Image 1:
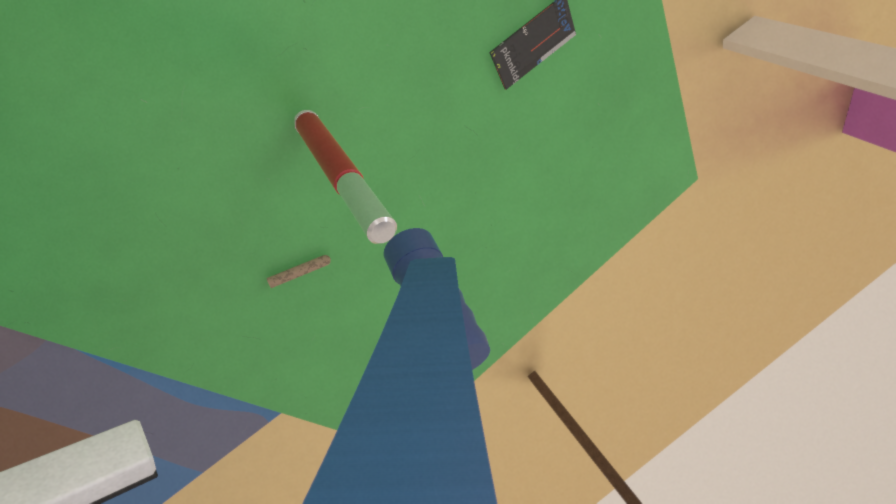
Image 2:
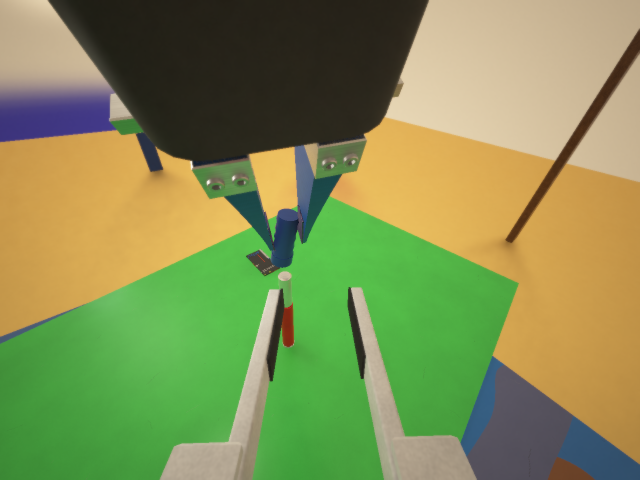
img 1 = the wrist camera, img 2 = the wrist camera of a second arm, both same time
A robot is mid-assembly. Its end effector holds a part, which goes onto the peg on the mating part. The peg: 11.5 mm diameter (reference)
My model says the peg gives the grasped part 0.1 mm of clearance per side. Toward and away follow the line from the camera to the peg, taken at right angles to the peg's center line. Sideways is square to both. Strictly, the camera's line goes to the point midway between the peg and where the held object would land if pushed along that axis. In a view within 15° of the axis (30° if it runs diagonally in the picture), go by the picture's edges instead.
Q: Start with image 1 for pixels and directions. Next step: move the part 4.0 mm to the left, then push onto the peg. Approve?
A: No. Swing the part's rear end 7.2° to the right and 6.2° nearer to the camera, pivoting on its leading end. Then make that move, and slide it straight on.
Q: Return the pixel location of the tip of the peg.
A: (383, 232)
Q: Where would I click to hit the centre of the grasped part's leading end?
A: (408, 247)
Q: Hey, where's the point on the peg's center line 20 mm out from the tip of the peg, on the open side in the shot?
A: (405, 264)
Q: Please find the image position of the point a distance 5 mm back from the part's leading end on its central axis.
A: (413, 257)
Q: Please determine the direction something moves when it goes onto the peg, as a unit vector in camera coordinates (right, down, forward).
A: [-0.46, -0.56, 0.69]
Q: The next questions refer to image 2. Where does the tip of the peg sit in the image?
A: (284, 275)
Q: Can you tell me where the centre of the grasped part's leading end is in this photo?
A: (281, 260)
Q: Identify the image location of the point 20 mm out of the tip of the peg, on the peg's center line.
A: (283, 257)
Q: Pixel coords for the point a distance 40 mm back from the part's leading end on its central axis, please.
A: (287, 221)
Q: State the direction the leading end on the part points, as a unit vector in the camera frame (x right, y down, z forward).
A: [-0.21, 0.75, 0.63]
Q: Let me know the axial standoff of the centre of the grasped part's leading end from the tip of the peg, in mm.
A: 14.1 mm
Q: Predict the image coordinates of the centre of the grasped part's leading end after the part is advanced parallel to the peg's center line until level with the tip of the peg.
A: (282, 272)
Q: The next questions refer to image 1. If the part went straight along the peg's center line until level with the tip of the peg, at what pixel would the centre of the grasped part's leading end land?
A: (392, 225)
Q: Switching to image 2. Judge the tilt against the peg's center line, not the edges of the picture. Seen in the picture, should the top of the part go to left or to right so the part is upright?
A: left
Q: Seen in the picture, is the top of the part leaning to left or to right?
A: right
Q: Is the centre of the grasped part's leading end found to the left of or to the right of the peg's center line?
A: Left
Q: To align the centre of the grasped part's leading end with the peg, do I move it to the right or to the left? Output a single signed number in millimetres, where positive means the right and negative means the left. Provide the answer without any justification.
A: 2.0
